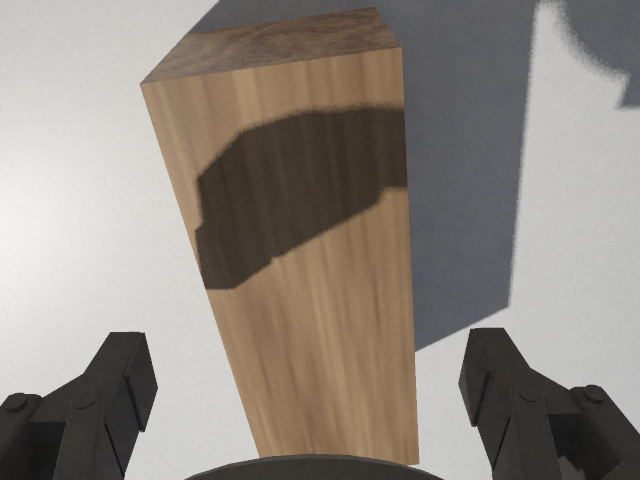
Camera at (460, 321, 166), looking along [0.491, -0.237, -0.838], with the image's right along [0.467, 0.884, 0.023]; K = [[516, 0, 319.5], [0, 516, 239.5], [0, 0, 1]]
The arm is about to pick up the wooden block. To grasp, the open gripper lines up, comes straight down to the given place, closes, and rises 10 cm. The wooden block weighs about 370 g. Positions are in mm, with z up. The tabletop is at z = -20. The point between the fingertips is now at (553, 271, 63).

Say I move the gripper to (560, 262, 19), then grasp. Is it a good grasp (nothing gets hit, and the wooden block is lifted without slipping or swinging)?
Yes.

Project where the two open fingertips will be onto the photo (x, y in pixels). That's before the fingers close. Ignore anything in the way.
(172, 289) and (413, 287)

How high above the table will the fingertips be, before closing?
39 mm
